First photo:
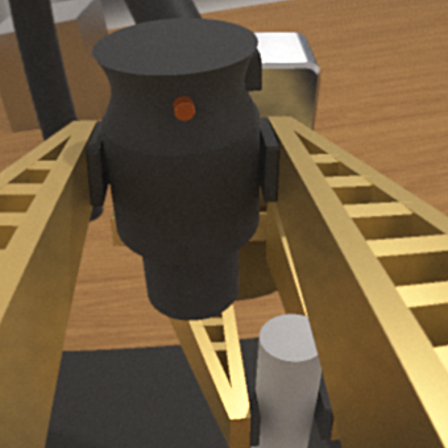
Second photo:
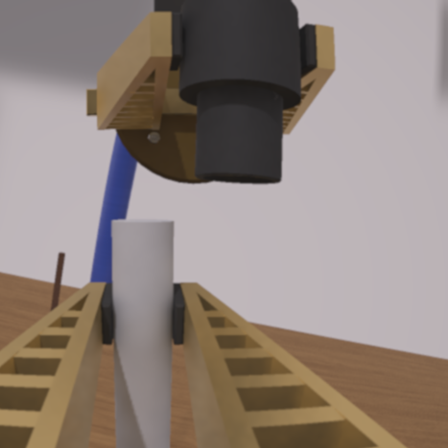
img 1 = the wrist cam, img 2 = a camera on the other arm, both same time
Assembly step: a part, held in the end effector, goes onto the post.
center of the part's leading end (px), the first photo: (193, 289)
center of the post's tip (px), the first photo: (293, 337)
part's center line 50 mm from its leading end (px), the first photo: (175, 43)
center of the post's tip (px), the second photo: (142, 220)
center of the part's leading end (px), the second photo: (238, 179)
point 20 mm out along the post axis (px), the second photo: (142, 129)
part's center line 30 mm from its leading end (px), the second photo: (240, 44)
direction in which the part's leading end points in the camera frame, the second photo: [-0.04, 0.99, 0.16]
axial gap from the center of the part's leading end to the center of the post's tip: 8.9 mm
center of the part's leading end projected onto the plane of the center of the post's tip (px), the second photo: (237, 222)
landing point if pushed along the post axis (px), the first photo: (193, 321)

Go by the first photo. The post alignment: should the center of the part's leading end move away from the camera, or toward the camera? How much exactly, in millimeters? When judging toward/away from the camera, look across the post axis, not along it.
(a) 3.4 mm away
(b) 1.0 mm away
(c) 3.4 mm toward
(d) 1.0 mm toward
c

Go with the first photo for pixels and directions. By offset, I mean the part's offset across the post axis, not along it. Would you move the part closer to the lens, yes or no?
Yes

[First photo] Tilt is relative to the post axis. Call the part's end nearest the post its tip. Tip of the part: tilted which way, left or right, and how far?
1.9° to the right

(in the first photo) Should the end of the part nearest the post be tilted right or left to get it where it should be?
left

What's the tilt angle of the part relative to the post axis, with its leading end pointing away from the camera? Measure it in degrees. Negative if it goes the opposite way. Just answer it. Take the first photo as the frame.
2.6

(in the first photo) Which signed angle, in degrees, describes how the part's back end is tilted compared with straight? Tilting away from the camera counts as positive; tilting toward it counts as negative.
-2.6°

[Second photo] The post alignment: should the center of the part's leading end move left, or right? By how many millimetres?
left, 19.9 mm

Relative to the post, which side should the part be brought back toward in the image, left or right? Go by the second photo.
Left

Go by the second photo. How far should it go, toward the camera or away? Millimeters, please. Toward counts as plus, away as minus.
-4.0 mm

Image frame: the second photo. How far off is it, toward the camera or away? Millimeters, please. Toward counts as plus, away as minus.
+4.0 mm
